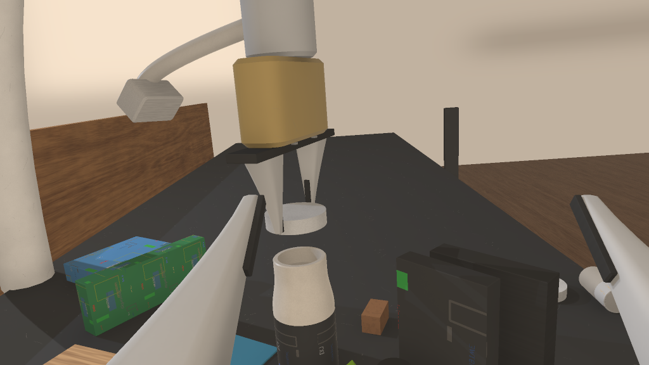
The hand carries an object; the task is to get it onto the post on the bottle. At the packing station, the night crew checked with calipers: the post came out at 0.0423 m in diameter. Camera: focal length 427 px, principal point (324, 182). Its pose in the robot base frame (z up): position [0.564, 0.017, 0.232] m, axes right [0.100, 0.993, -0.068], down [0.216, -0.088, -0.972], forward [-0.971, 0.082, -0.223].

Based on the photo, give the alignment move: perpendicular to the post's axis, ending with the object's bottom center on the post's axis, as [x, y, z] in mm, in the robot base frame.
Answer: [0.3, 0.2, 0.0]
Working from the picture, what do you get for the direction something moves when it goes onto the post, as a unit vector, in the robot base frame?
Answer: [0.00, 0.00, -1.00]
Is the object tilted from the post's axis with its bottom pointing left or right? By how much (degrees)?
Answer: 0 degrees
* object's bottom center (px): (296, 224)
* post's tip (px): (299, 256)
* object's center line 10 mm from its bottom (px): (295, 212)
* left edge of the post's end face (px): (273, 258)
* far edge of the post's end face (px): (298, 246)
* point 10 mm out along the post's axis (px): (298, 244)
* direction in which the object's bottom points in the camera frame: [0.07, 0.97, 0.23]
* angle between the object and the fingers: 0 degrees
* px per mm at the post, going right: 1.3
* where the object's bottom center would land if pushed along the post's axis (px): (299, 255)
